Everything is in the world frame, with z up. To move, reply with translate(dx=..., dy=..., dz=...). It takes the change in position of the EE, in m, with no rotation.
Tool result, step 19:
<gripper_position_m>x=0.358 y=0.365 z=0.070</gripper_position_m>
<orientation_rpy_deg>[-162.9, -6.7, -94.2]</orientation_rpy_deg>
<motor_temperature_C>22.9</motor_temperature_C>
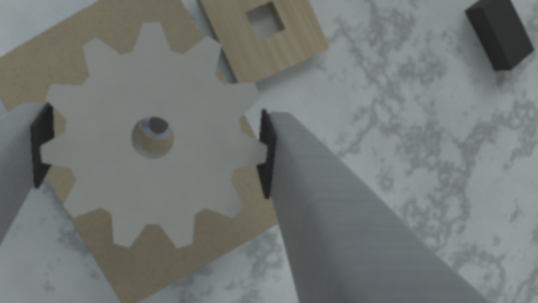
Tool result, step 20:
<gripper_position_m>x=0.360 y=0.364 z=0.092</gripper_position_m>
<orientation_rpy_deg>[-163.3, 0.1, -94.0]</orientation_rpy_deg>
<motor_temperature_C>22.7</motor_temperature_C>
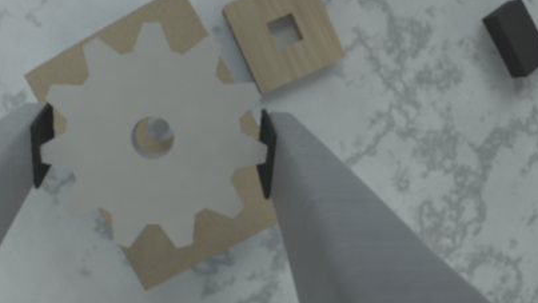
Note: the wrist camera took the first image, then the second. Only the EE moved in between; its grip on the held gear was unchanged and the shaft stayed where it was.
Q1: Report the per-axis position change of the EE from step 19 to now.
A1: x=0.002 y=-0.001 z=0.022

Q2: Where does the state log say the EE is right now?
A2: x=0.360 y=0.364 z=0.092

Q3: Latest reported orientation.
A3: [-163.3, 0.1, -94.0]
